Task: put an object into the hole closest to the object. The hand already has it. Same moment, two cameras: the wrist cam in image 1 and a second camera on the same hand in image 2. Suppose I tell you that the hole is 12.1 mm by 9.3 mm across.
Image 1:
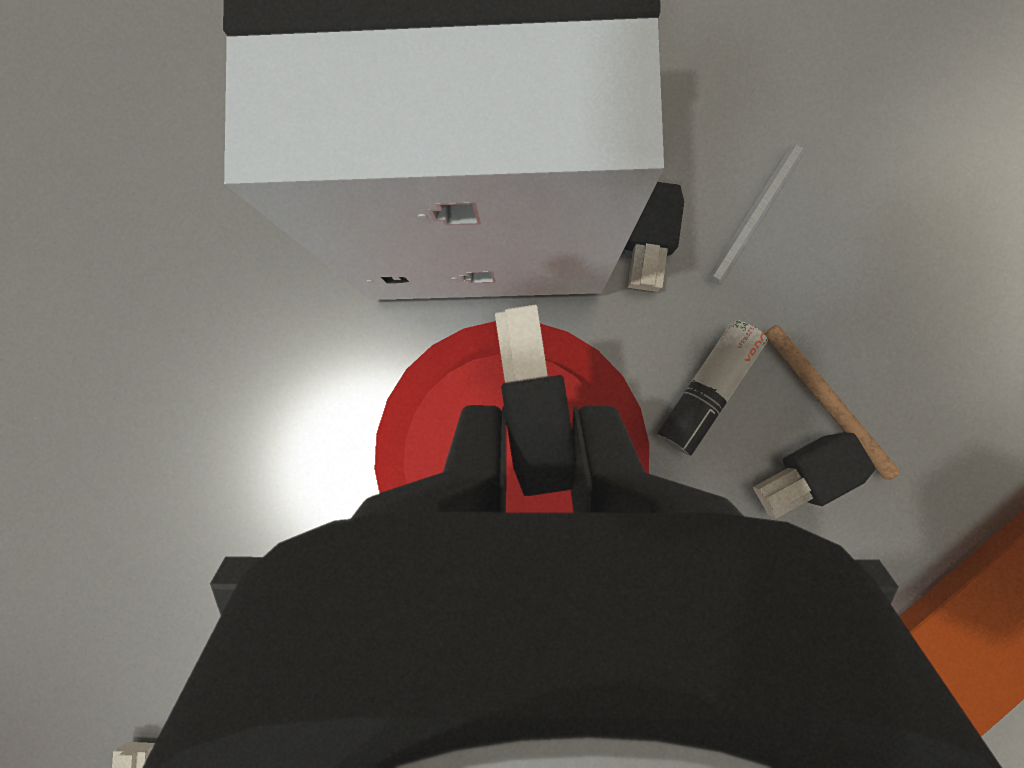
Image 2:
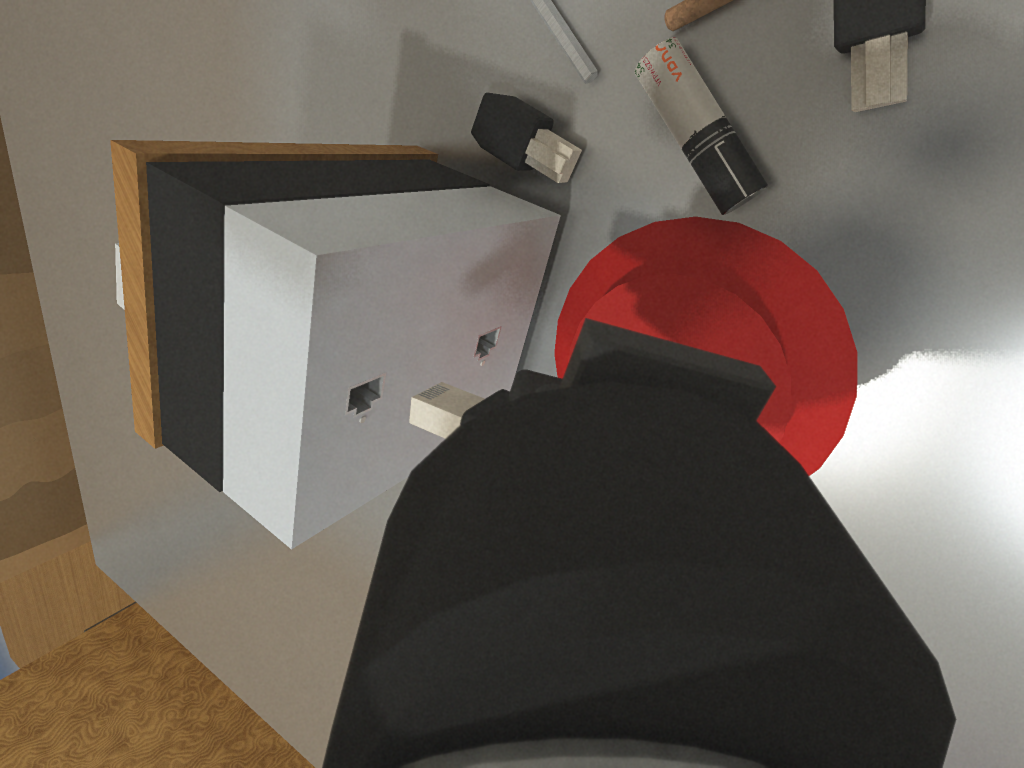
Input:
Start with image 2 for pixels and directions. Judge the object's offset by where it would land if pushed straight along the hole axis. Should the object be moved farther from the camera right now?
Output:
Yes
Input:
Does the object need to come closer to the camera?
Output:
No.
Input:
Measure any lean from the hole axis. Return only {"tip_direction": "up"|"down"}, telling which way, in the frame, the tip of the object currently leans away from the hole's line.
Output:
{"tip_direction": "down"}
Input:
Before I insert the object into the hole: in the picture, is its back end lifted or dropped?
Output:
Lifted
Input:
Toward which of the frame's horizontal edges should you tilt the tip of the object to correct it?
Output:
Toward the top edge
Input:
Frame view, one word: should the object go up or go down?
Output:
down
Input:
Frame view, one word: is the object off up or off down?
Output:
up
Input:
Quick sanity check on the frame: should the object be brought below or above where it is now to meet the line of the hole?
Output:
Below
